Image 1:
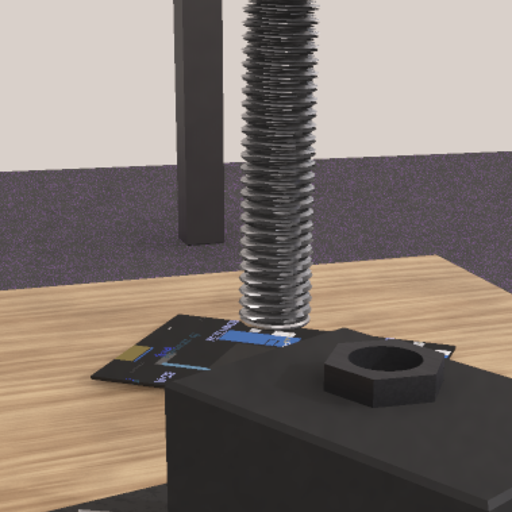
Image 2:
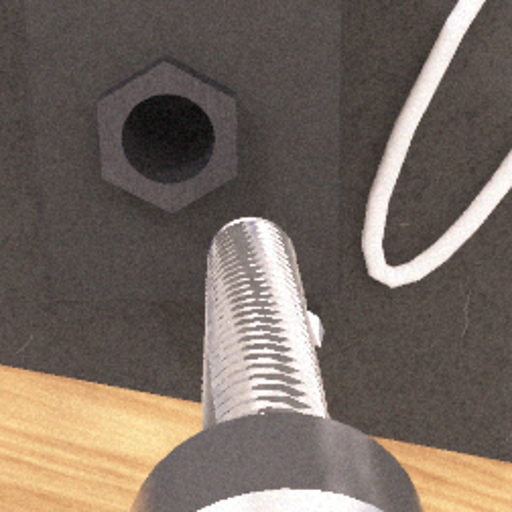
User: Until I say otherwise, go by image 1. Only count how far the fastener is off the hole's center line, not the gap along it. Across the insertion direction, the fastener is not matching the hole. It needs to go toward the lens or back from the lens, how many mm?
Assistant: Toward the lens, 3.6 mm.
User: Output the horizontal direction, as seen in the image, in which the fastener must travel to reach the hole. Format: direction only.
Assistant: right
